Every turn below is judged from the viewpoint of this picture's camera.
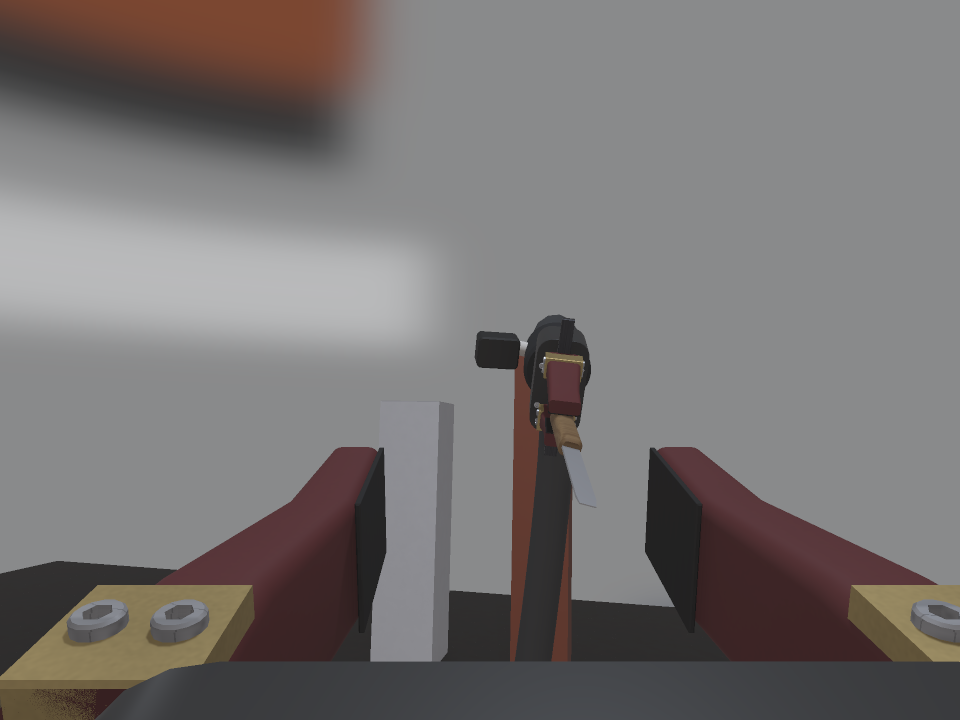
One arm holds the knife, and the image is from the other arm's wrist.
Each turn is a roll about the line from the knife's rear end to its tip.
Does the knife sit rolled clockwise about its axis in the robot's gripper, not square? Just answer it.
Yes
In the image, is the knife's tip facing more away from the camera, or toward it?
Toward
